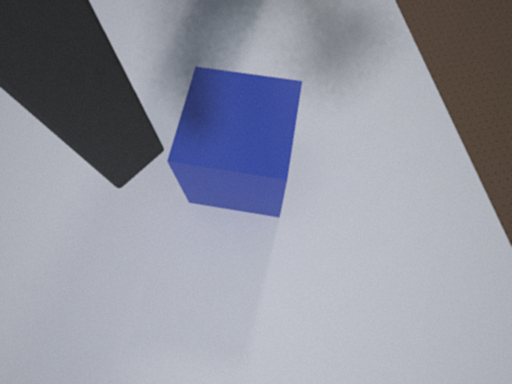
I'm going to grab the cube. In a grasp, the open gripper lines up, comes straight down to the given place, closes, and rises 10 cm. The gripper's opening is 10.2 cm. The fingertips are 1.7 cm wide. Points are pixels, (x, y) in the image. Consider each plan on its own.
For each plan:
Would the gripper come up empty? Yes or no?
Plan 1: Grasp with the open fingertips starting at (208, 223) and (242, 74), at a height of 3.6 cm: No
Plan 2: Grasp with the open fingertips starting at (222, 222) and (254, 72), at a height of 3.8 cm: No
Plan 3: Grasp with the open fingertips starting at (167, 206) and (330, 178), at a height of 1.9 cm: No
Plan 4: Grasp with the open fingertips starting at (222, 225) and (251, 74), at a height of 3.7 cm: No
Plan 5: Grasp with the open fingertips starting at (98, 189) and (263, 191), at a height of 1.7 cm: Yes
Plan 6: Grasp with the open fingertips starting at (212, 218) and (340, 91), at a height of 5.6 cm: Yes
